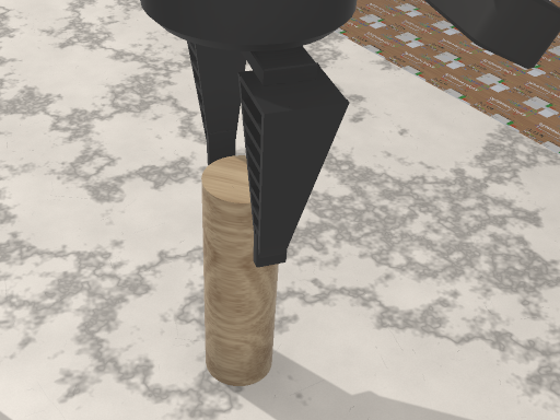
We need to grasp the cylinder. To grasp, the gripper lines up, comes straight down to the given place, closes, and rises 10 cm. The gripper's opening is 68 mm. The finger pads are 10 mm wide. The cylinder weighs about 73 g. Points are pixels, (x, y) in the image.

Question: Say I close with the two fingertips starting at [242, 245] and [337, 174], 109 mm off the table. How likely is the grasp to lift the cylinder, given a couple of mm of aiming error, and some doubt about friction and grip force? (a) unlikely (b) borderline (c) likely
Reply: a
